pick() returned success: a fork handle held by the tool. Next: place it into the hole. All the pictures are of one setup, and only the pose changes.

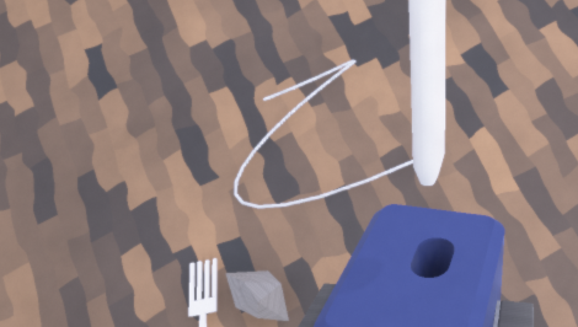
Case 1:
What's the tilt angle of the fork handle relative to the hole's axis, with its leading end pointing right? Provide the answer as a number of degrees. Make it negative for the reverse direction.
0

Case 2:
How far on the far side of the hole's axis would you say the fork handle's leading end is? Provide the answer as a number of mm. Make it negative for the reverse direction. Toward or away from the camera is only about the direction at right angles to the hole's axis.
0

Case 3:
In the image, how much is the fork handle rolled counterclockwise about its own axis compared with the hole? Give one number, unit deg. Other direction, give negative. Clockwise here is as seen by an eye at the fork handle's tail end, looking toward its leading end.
0

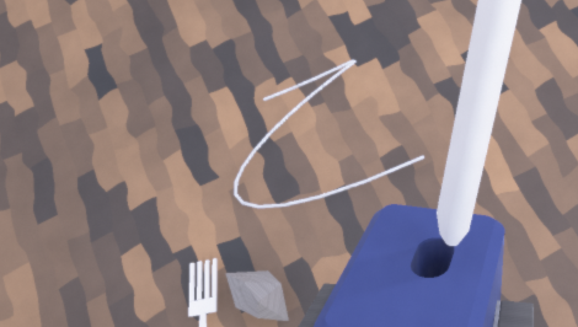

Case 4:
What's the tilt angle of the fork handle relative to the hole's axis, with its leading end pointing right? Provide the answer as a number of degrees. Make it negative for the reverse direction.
-10

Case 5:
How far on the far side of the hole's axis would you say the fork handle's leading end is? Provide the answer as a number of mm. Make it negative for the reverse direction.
0

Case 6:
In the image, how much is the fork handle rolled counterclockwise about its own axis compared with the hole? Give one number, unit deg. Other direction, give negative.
35

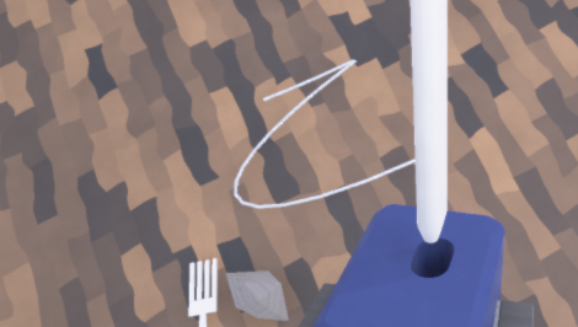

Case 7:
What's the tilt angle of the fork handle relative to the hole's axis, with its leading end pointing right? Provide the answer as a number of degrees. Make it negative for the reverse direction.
0

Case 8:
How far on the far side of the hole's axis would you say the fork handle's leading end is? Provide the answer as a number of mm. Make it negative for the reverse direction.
0

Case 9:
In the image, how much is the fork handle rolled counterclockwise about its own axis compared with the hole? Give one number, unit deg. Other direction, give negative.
0

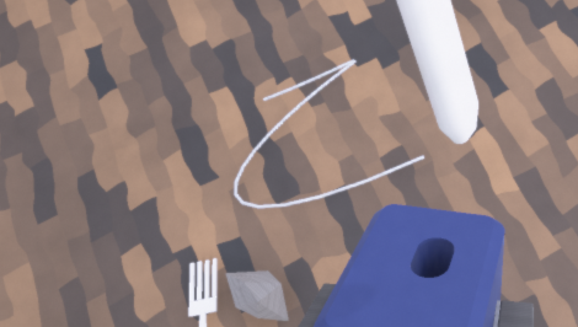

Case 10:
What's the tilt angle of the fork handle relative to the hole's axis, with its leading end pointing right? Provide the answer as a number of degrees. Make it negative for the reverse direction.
14

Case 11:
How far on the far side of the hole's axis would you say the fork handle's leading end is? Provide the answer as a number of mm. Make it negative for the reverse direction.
-4

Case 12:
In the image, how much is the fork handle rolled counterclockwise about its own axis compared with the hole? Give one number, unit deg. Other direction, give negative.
-18
